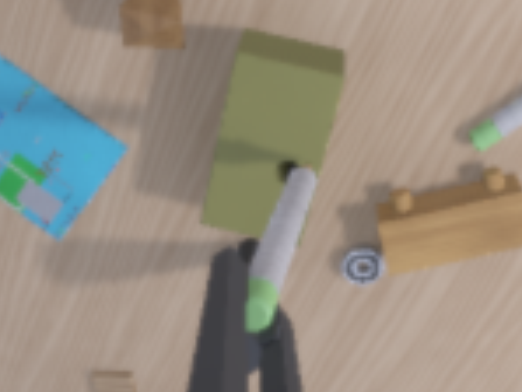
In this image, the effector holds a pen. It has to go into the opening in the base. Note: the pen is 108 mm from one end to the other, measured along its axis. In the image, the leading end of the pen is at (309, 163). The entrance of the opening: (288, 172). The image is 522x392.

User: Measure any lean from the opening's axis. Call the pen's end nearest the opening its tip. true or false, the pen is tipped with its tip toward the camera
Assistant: false
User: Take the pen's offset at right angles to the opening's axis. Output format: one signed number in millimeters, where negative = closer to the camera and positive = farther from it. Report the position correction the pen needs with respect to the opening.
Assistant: 5.6
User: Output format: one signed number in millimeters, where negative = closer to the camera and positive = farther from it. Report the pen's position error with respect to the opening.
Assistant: -5.6
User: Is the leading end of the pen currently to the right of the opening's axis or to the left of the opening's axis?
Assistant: Right
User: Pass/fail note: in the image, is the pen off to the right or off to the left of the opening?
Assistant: Off to the right
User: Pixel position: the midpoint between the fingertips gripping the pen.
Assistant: (253, 285)
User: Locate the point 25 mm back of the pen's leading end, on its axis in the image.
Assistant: (299, 187)
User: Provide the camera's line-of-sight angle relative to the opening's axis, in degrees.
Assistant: 26°
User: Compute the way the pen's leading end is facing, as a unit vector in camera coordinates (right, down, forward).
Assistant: [0.18, -0.18, 0.97]
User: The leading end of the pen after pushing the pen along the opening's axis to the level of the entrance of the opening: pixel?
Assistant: (309, 159)
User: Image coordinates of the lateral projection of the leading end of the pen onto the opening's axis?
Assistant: (287, 176)
